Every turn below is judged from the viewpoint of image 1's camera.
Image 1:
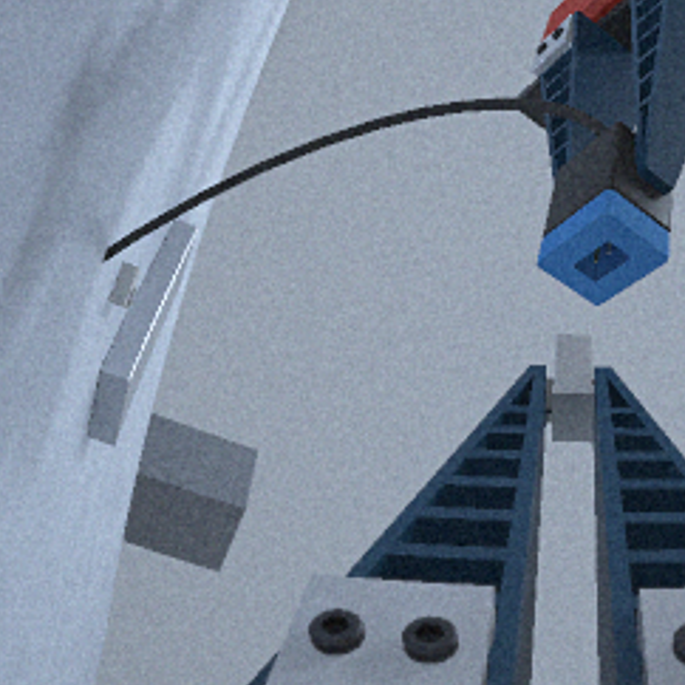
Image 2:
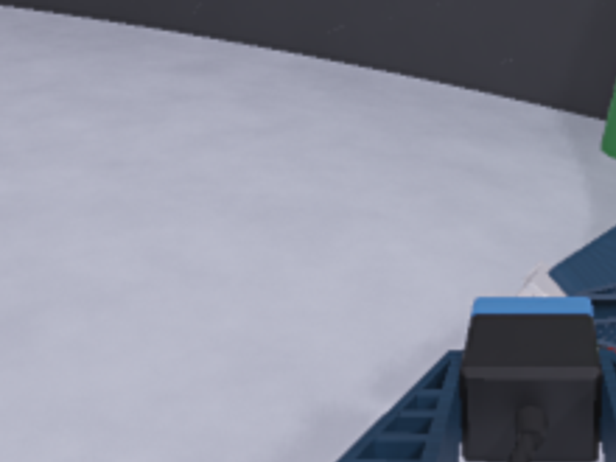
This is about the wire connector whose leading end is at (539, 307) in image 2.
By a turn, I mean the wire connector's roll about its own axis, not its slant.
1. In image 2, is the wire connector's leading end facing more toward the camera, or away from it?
toward
